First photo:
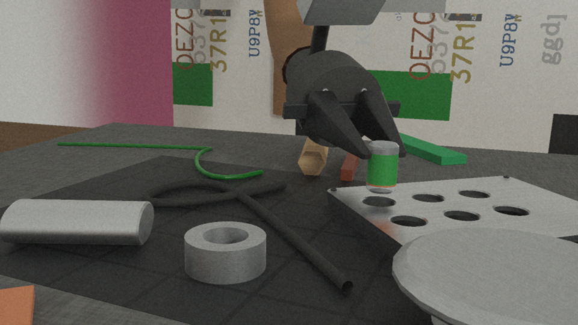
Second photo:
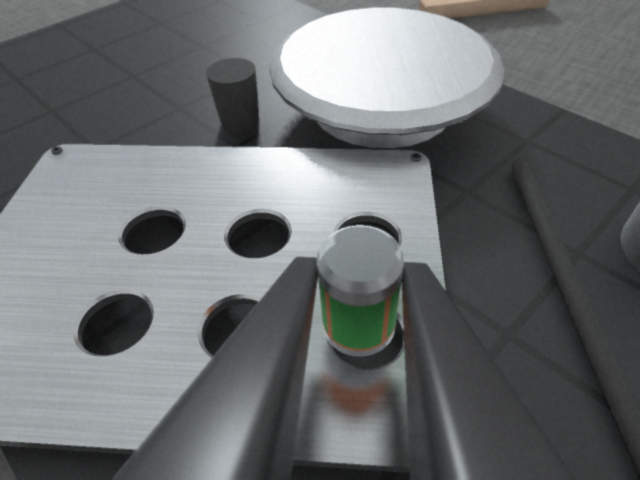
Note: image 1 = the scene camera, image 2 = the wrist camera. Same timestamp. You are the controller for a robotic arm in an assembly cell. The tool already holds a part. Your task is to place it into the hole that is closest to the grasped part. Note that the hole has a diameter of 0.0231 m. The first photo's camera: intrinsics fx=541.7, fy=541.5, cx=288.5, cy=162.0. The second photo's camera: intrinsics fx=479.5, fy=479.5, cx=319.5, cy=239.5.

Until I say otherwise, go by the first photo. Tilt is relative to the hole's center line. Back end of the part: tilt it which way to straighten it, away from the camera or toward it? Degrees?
Toward the camera, 2°
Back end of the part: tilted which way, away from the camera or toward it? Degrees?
Away from the camera, 2°
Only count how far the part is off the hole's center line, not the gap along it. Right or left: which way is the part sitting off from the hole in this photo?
right
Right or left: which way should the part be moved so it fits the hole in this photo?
left
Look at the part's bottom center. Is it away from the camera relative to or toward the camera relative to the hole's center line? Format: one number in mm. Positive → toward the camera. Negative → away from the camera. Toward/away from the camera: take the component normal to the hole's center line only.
-3.2
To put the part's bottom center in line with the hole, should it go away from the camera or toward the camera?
toward
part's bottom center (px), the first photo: (380, 191)
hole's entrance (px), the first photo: (378, 201)
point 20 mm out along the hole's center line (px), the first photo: (380, 174)
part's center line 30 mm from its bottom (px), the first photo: (383, 149)
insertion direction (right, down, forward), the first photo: [-0.03, 0.97, 0.23]
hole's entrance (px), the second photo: (366, 332)
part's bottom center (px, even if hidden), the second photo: (358, 326)
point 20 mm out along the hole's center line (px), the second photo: (369, 294)
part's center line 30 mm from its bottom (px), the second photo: (359, 265)
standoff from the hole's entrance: 6.7 mm
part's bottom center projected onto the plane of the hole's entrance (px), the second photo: (358, 338)
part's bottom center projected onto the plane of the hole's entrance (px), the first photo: (380, 200)
